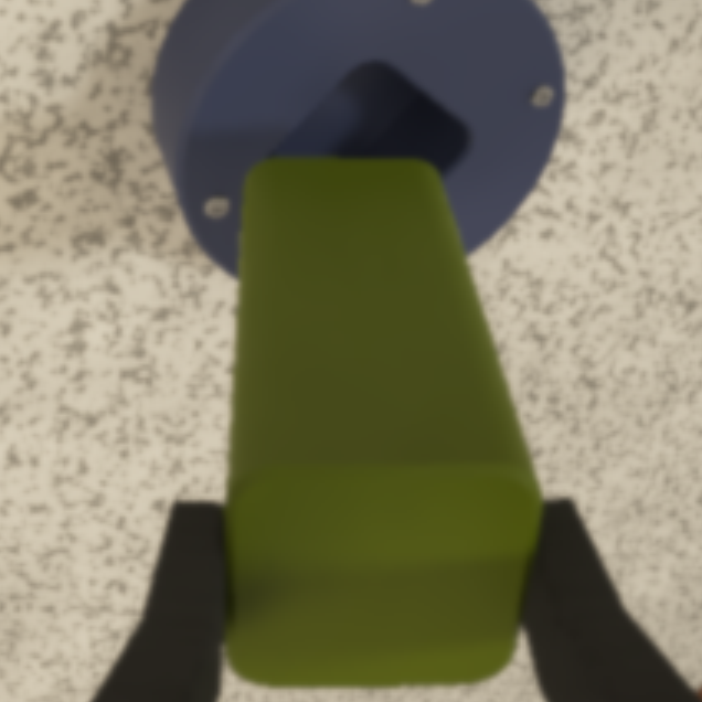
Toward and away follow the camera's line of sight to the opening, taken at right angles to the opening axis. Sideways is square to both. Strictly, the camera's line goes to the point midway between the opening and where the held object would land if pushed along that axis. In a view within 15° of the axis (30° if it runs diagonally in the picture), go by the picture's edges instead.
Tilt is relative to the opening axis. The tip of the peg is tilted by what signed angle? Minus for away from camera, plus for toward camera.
-19.6°

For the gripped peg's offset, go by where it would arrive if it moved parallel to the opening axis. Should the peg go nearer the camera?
No

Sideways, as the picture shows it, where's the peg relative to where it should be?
Too far left

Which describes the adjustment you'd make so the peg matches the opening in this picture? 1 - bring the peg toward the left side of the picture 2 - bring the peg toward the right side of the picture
2

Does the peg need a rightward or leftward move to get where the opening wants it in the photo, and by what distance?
Rightward, 13 mm

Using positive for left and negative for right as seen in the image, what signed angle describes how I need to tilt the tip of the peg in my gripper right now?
8.1°

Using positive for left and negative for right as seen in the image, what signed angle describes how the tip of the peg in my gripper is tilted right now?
-8.1°
